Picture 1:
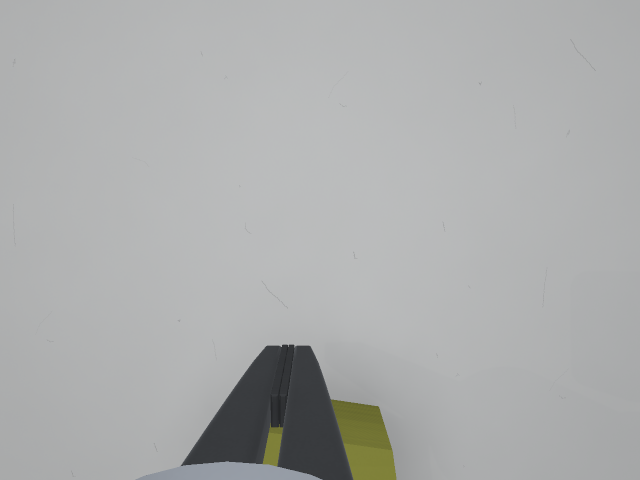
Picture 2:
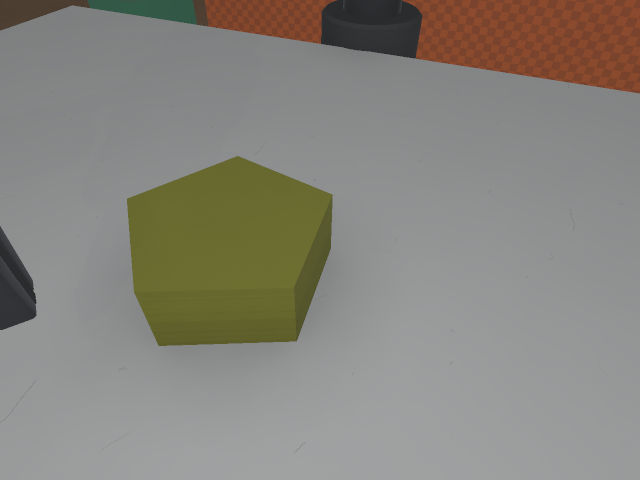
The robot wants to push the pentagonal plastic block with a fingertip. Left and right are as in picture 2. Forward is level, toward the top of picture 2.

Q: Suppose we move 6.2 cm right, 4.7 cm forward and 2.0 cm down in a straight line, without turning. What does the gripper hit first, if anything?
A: The pentagonal plastic block
